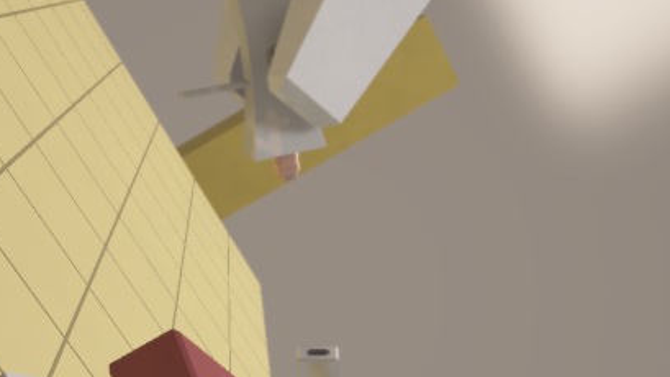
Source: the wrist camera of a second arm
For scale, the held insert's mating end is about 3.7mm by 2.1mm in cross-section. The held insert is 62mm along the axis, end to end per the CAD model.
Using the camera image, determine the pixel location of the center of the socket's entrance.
x=317, y=352
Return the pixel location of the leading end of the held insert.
x=288, y=179
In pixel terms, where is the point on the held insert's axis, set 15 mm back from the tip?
x=275, y=80
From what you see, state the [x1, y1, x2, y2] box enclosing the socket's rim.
[305, 348, 330, 355]
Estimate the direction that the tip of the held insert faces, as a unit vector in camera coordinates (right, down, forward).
[0.12, 0.92, 0.38]
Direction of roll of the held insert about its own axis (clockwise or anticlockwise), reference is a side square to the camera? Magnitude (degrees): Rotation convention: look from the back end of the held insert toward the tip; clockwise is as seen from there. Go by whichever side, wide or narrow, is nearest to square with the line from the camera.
Hard to tell from this view: probably between 5° clockwise and 27° anticlockwise. A closer look or another angle would help.
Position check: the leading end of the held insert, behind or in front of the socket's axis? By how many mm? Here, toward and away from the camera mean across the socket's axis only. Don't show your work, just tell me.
in front, 0.1 mm
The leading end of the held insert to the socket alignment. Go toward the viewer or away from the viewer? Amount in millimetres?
away, 0.1 mm
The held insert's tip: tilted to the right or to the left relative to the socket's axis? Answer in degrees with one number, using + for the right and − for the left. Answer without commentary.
7
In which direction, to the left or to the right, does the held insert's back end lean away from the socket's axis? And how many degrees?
left, 7°
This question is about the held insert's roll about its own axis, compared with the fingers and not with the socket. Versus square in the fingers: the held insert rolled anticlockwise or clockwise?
clockwise
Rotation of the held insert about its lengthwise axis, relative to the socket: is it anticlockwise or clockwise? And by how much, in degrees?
Hard to tell from this view: somewhere between 6° clockwise and 26° anticlockwise. I'd look again from closer, or from another side.
